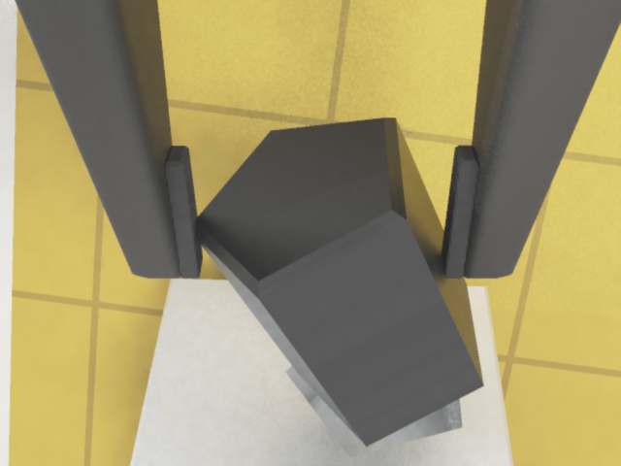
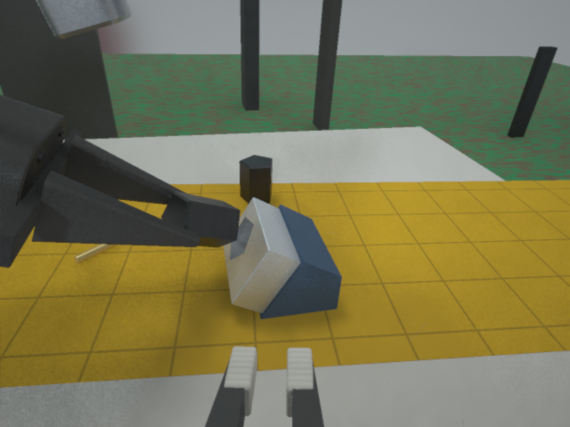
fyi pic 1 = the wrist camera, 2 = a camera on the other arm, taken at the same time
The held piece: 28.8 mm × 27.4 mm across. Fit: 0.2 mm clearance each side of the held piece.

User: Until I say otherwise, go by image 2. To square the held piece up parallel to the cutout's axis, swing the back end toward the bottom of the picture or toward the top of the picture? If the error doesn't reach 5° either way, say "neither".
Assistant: up
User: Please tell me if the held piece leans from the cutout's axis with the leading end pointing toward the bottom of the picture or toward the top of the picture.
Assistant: up
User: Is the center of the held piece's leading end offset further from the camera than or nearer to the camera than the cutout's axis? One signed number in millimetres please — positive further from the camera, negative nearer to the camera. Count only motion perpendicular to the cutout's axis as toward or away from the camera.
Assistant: -0.7
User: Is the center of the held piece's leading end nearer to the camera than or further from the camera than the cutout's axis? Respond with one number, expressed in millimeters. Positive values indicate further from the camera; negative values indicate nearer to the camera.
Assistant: -0.7
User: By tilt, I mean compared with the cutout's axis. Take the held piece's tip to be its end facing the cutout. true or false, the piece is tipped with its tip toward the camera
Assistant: false
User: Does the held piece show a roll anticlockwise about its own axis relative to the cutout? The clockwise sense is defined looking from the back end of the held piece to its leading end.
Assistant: yes
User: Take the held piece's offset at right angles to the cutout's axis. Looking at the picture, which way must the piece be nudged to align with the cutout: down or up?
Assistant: Down
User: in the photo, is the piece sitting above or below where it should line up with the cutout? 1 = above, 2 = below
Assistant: 1
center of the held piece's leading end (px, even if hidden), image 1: [395, 356]
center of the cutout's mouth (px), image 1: [380, 374]
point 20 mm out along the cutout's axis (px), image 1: [387, 297]
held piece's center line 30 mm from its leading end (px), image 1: [316, 221]
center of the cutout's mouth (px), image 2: [240, 238]
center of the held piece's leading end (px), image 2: [226, 224]
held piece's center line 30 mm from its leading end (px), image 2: [183, 218]
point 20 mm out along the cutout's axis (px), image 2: [211, 226]
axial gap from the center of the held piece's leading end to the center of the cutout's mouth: 11.8 mm
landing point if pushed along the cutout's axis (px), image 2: [243, 231]
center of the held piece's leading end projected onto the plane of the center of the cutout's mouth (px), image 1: [390, 398]
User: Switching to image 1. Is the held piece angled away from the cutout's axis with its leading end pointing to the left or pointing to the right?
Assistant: right
